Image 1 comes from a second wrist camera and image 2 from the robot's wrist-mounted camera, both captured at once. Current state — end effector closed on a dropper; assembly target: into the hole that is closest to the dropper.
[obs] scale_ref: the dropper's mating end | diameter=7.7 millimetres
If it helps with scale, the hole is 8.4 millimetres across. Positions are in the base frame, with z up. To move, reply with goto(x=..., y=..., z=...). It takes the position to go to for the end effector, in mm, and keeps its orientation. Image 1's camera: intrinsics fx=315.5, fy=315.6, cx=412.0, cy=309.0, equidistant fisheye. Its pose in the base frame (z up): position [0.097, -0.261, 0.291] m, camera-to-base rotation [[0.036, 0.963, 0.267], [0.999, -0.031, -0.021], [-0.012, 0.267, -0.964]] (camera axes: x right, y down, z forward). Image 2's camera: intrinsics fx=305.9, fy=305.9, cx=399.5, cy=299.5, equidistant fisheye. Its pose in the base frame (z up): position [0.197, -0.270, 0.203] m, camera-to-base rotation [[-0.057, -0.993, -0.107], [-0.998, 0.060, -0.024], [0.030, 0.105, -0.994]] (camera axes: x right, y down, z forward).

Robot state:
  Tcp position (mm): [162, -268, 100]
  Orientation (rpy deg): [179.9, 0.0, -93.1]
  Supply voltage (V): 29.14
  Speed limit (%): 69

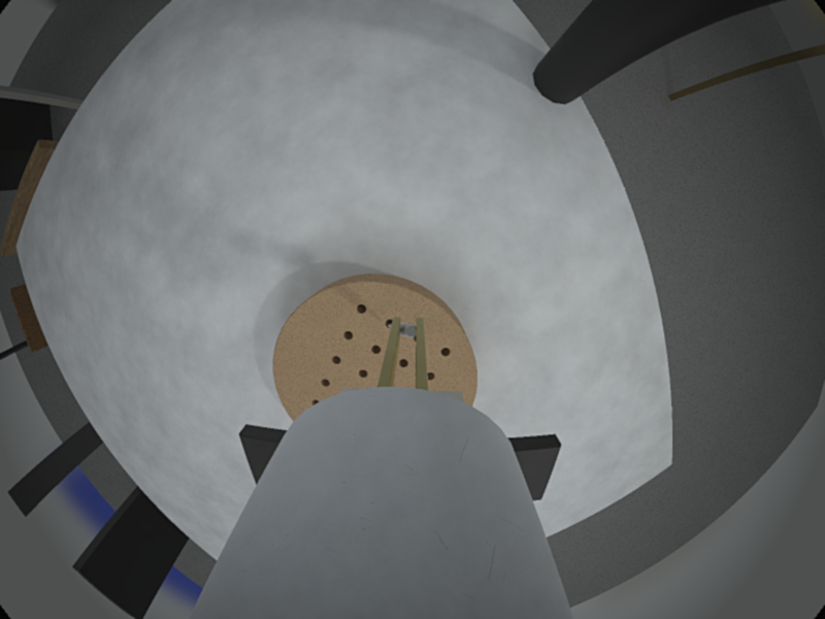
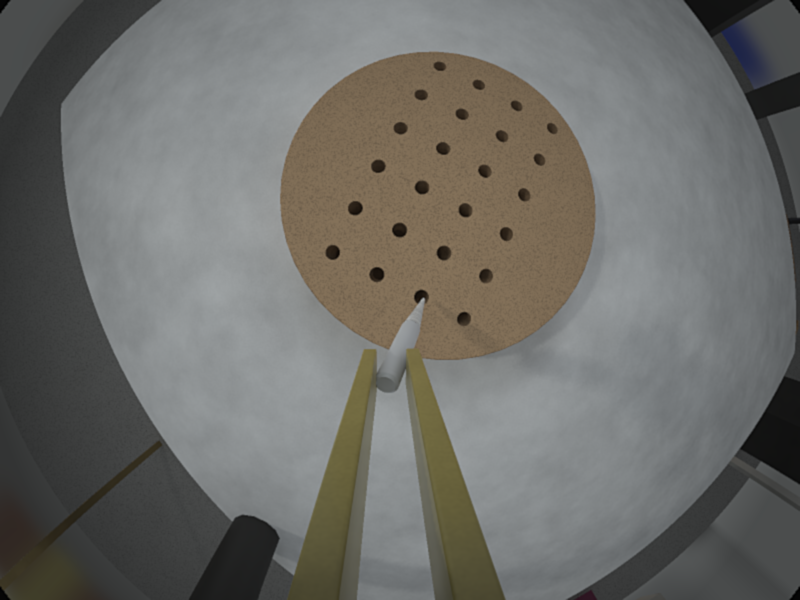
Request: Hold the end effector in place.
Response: goto(x=162, y=-268, z=100)
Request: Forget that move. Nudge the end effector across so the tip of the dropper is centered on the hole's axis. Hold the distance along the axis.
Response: goto(x=163, y=-268, z=100)
